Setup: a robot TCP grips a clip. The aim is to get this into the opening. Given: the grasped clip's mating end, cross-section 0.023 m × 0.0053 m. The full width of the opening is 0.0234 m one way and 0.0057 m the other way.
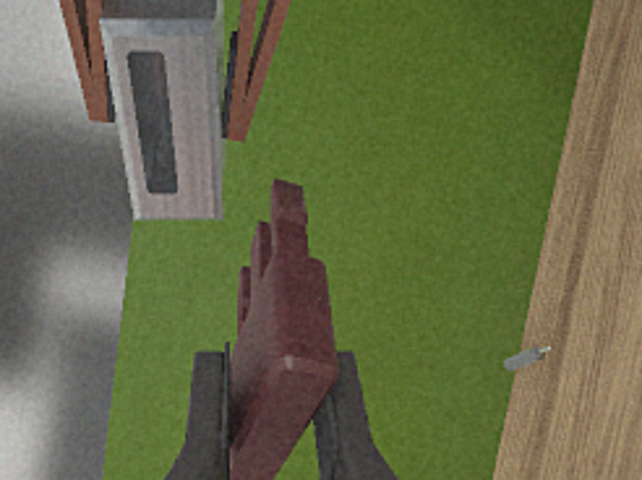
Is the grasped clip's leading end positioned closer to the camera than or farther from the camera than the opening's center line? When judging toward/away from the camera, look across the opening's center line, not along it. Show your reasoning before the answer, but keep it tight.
Tip at [268, 233], opening at [154, 129]
Gap along the axis ≈ 6.2 mm
Pushed straight in, it lands at [268, 213]
Its miss has a component of 72.4 px farther from the camera
Scale that way ≈ 5.31 px/mm
Offset = 72.4 / 5.31 = 13.6 mm
Answer: farther
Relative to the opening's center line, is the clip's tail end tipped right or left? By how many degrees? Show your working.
Tip at [268, 233]
30 mm back along its center line: [271, 349]
If it were straight, that would be at [273, 354]
The difference has a component of 3.0 px left
At about 6.66 px/mm, that's 3.0 / 6.66 = 0.5 mm
Its tail end leans asin(0.5 / 30) = 1° that way, so its tip points right
Answer: left, 1°
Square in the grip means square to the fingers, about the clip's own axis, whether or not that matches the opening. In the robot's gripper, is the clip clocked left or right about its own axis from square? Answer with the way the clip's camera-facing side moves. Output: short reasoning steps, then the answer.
Across its tip, its midline runs from [255, 229] to [282, 237]
Square in the fingers, that would run from [254, 233] to [283, 233]
So it's rolled about 18° right
Answer: right
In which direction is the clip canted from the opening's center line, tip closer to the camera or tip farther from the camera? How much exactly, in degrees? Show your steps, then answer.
If it were straight, the clip would be seen about 35° from end-on
It's seen about 33° from end-on
Its tail end leans 35 - 33 = 2° closer to the camera, so its tip points farther from the camera
Answer: farther, 2°
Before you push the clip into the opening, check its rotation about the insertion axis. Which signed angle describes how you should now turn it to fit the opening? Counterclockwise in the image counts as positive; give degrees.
+18°
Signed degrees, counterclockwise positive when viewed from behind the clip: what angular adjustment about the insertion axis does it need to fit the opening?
+18
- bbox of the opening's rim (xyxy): [125, 51, 179, 193]
